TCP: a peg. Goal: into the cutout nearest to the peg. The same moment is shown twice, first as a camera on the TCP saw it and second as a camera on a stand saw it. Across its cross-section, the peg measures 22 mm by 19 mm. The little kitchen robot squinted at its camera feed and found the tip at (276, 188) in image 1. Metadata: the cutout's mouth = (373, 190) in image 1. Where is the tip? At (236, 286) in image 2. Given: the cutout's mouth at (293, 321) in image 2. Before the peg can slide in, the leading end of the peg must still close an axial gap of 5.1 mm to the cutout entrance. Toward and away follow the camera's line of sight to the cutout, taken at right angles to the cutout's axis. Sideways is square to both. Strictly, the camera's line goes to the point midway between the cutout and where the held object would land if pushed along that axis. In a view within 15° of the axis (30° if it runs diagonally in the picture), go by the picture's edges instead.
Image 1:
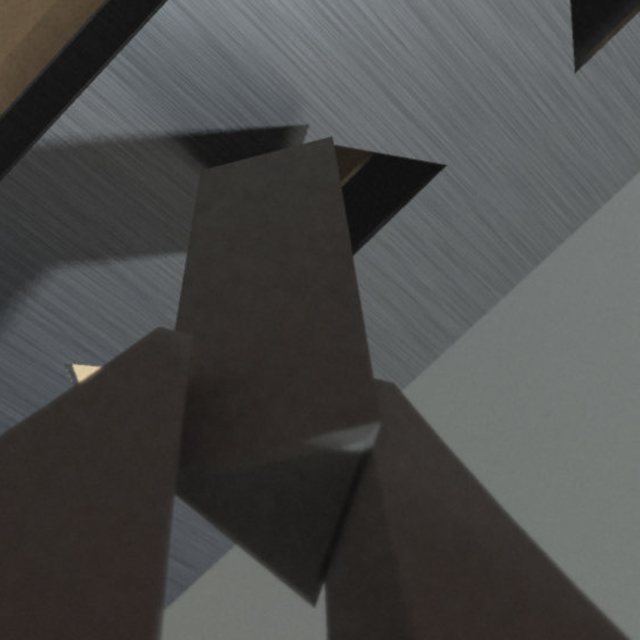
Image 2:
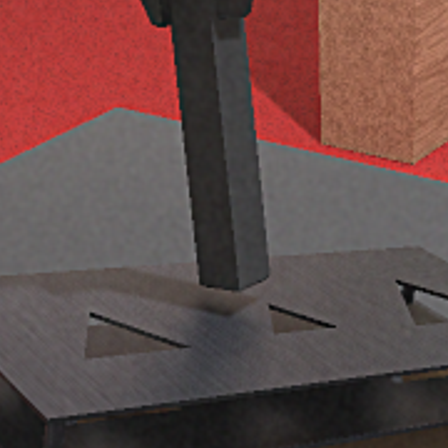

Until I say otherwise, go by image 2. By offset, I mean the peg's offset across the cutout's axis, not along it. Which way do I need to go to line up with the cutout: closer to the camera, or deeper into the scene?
Closer to the camera.

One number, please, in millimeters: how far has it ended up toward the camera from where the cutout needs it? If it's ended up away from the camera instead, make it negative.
-7.4 mm

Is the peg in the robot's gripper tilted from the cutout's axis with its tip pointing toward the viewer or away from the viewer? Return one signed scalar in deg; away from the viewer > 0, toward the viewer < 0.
-10

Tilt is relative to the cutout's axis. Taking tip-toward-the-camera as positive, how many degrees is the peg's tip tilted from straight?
10 degrees

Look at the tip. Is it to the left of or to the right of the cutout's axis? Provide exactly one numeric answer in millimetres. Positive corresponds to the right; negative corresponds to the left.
-18.6

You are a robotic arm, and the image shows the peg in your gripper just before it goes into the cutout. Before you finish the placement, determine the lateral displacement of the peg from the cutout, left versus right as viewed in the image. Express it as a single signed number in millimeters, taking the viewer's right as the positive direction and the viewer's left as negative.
-18.6 mm

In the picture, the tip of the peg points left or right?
right

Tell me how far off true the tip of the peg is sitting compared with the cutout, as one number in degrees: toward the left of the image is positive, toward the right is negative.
-15°

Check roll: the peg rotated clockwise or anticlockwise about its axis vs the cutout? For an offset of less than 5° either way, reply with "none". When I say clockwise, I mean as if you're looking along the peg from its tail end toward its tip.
Anticlockwise
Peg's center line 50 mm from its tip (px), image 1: (278, 312)
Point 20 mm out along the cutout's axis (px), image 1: (417, 244)
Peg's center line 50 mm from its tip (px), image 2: (218, 119)
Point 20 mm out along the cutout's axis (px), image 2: (305, 258)
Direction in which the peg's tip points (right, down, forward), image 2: [0.11, 0.97, 0.22]
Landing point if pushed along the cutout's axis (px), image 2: (234, 302)
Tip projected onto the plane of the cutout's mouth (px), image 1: (267, 174)
